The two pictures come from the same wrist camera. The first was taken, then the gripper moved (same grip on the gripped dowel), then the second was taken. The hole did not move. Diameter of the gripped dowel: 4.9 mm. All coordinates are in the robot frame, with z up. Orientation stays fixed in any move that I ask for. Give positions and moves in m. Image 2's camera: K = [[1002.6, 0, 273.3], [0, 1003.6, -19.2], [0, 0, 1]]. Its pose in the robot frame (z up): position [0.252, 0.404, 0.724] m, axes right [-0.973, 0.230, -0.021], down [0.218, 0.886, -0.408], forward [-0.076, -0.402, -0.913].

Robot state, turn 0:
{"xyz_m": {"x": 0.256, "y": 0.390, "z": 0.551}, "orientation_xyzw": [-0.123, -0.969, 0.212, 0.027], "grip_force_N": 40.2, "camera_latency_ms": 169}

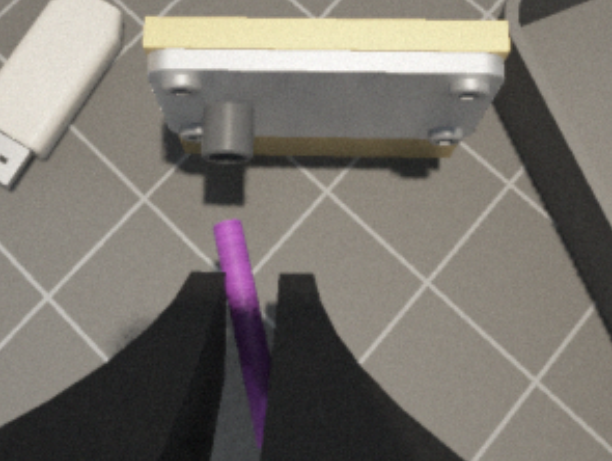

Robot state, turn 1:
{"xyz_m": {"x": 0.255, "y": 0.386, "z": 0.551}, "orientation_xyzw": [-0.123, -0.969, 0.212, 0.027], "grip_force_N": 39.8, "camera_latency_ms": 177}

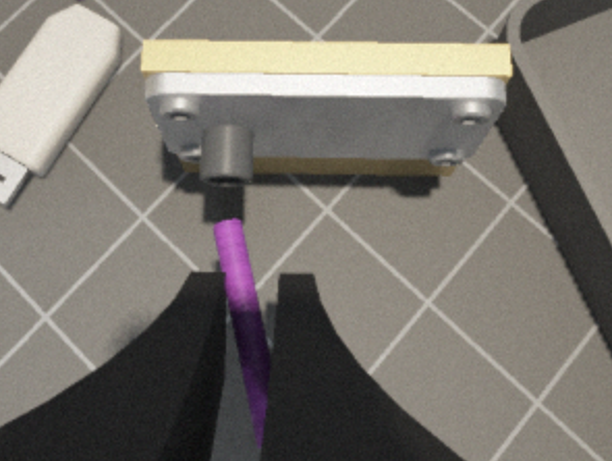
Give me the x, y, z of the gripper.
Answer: {"x": 0.255, "y": 0.386, "z": 0.551}
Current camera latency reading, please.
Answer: 177 ms
